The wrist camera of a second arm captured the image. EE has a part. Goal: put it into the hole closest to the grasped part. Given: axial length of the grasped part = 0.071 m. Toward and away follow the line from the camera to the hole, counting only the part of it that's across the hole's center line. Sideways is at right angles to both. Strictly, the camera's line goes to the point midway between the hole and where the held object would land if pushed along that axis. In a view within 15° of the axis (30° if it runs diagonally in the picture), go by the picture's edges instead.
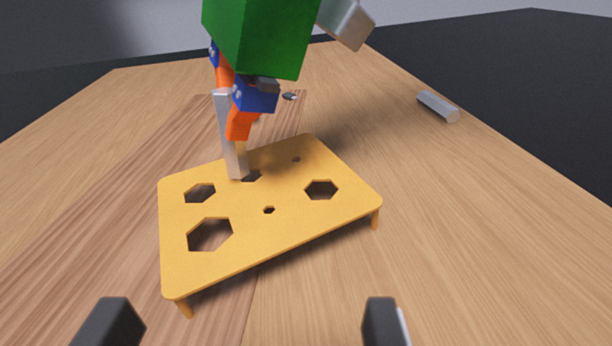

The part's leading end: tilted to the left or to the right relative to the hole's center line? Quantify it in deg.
Left, 6.4 degrees
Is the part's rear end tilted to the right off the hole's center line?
Yes
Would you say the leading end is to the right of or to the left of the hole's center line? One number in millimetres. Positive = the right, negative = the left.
-9.7
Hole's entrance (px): (250, 175)
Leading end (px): (238, 173)
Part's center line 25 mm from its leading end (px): (233, 147)
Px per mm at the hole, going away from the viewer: 0.7
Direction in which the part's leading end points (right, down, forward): [0.00, 0.84, 0.54]
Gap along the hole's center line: 3.8 mm
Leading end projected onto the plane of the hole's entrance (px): (239, 177)
